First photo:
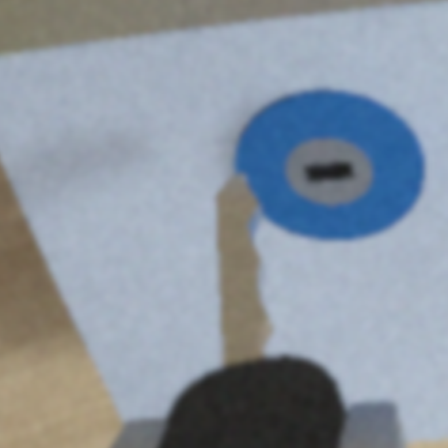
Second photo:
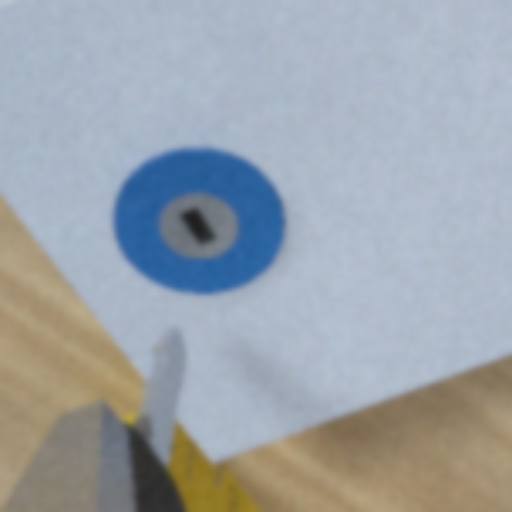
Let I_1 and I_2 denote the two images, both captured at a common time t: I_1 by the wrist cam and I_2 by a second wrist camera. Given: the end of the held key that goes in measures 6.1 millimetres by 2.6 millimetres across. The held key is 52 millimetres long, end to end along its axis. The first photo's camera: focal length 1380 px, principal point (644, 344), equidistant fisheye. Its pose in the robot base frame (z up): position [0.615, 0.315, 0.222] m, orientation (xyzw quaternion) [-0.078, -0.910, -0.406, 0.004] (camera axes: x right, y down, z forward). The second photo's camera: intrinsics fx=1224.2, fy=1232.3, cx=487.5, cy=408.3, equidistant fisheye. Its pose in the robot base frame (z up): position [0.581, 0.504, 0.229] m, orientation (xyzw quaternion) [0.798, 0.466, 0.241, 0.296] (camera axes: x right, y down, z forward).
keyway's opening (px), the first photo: (329, 171)
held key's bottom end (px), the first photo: (240, 181)
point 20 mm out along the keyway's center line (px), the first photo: (314, 273)
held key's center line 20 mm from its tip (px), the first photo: (246, 294)
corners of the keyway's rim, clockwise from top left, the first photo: (302, 165), (350, 160), (355, 178), (307, 182)
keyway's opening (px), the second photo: (198, 226)
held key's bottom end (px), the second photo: (172, 334)
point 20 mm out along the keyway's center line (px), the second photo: (188, 310)
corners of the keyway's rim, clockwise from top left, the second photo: (178, 214), (196, 206), (218, 238), (200, 246)
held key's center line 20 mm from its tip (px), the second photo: (156, 408)
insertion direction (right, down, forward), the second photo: [-0.11, -0.70, 0.71]
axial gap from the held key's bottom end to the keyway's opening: 11.0 mm
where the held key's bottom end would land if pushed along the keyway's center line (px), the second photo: (177, 288)
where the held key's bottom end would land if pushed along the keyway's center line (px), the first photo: (251, 128)

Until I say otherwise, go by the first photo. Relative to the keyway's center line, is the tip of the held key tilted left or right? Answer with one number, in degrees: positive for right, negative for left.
-10.1

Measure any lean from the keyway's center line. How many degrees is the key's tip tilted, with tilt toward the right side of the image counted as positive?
-10.1°

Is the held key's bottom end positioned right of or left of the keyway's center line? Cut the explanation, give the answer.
left

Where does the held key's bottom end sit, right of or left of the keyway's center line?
left

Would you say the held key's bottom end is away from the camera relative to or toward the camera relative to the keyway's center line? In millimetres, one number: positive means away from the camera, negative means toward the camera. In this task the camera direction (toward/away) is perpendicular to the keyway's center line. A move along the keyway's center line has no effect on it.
-5.3

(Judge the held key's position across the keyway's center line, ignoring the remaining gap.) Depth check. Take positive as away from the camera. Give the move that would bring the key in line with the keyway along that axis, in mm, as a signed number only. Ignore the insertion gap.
+5.3

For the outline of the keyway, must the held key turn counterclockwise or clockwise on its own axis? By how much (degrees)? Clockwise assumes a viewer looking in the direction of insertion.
0.2 degrees clockwise

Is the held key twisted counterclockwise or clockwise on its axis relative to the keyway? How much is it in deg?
0.2 degrees counterclockwise

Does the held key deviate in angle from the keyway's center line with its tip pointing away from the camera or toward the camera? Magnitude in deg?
0.1 degrees toward

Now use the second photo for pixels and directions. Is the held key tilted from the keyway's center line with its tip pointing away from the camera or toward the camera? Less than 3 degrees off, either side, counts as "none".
away

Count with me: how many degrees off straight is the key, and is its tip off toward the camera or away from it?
9.8 degrees, away from the camera.
